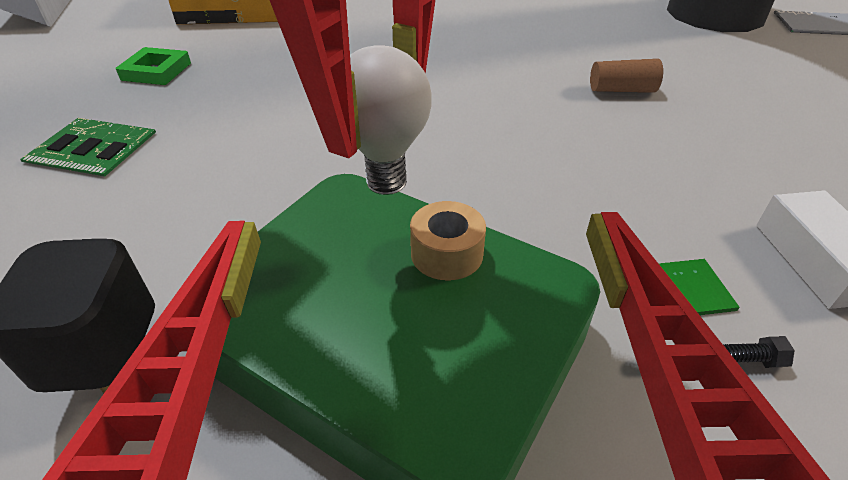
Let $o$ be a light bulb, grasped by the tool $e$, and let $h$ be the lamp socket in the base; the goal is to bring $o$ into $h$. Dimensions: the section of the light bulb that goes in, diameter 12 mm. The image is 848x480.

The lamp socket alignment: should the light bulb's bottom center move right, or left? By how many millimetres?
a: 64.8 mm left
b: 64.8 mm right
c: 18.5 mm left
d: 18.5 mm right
d
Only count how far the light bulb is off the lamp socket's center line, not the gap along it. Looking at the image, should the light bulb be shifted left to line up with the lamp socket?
No
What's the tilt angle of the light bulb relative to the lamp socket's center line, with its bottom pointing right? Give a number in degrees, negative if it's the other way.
+0.4
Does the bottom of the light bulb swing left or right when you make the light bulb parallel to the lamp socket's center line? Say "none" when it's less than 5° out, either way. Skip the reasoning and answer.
none
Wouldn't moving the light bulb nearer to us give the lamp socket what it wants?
Yes
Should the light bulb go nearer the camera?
Yes
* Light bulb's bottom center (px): (386, 183)
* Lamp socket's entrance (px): (448, 224)
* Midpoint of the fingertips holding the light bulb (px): (379, 120)
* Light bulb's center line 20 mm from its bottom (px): (382, 124)
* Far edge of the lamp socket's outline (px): (447, 211)
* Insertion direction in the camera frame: [0.00, 0.73, 0.69]
